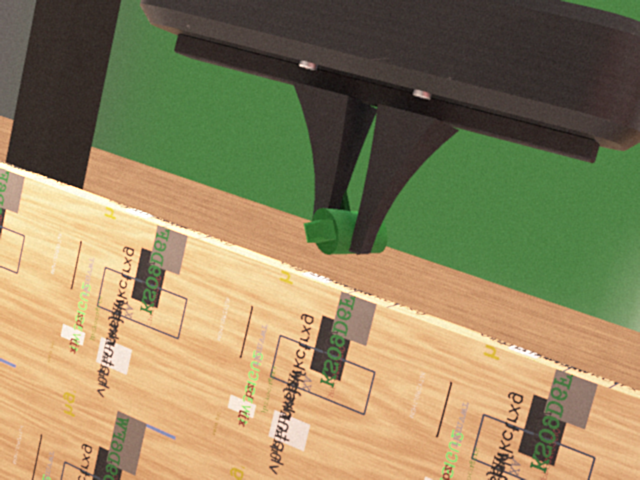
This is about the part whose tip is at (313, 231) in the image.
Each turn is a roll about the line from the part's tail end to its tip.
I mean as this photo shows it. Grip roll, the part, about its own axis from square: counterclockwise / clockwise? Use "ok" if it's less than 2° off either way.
counterclockwise
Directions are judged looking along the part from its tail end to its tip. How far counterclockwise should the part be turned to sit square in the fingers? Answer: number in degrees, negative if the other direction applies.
27
